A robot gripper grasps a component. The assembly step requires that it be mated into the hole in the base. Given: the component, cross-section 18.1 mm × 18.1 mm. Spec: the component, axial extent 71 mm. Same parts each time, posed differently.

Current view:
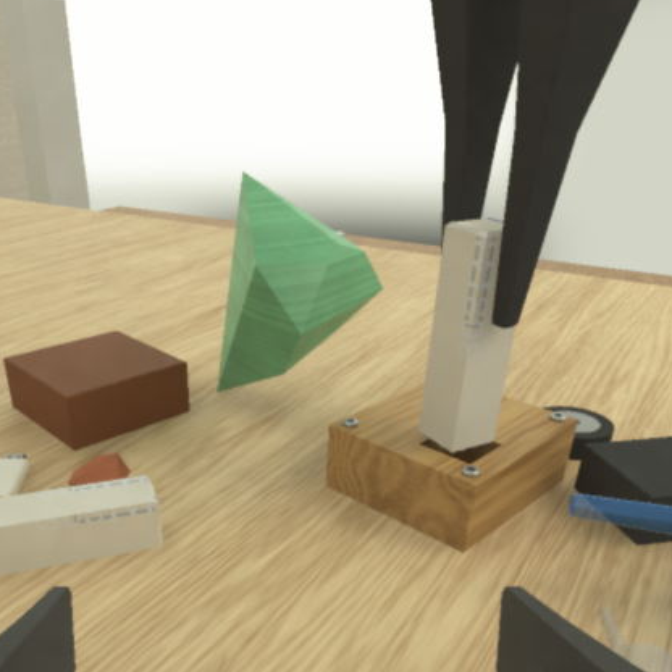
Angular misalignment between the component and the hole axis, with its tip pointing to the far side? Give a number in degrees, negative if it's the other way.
0
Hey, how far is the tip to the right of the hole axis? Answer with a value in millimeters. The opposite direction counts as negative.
-2
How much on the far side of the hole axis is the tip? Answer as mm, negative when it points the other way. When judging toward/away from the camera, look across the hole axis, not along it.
1
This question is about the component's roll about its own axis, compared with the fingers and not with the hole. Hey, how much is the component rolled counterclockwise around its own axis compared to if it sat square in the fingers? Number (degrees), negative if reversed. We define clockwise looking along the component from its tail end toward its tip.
0
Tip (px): (454, 438)
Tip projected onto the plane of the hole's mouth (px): (454, 442)
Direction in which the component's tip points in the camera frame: [0.00, 0.85, 0.53]

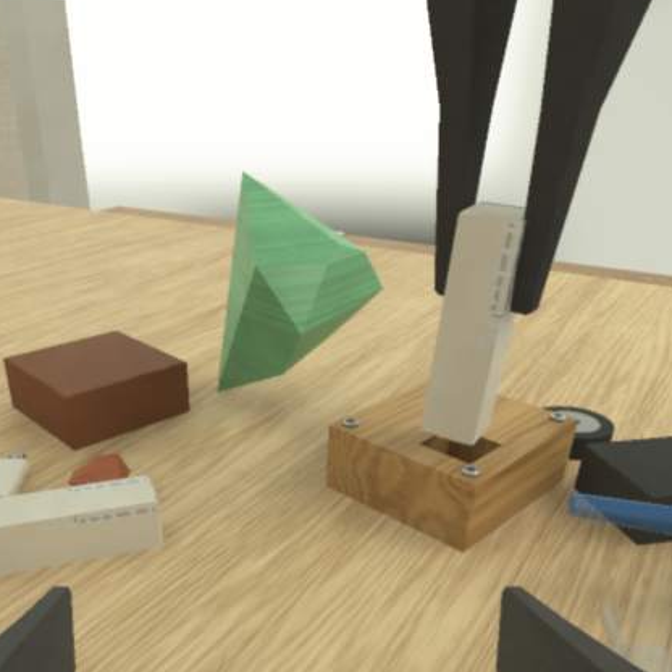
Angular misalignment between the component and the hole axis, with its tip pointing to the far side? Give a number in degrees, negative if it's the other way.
1
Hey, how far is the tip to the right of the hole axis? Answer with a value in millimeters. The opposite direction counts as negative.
-3
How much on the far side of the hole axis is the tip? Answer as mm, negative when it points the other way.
-4
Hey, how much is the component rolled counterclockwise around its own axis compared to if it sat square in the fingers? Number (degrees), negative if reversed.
14
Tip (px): (454, 429)
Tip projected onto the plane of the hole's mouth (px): (451, 447)
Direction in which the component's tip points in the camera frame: [-0.03, 0.83, 0.56]
